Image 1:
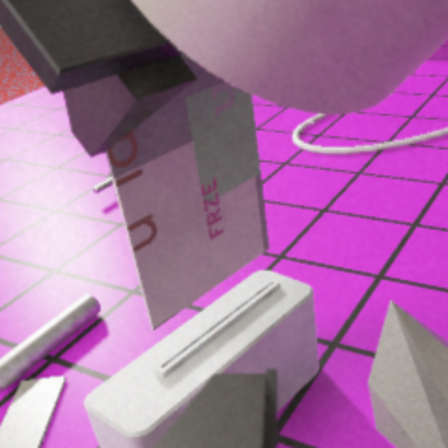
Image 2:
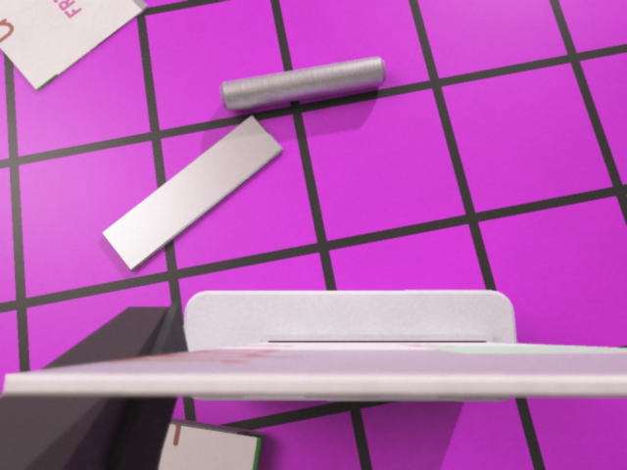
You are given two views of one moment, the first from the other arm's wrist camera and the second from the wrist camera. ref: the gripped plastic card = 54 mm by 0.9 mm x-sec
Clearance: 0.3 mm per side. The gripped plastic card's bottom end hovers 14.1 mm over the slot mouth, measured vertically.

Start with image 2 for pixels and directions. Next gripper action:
It's lined up and straight, so guide it straight in.
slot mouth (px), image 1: [221, 321]
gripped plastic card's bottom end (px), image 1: [215, 286]
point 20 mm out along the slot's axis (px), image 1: [212, 271]
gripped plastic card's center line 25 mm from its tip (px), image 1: [203, 217]
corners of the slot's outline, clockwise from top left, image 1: [161, 364], [270, 282], [273, 283], [164, 366]
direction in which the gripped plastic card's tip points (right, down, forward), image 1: [0.09, 0.83, 0.56]
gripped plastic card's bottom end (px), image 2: [383, 344]
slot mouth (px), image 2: [376, 343]
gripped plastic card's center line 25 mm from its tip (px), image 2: [401, 347]
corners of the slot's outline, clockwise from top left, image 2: [271, 340], [483, 340], [483, 346], [271, 346]
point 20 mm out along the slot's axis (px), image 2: [386, 345]
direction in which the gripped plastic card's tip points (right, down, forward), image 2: [0.03, 0.21, 0.98]
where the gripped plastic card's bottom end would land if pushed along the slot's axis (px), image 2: [377, 343]
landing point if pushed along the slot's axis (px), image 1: [222, 321]
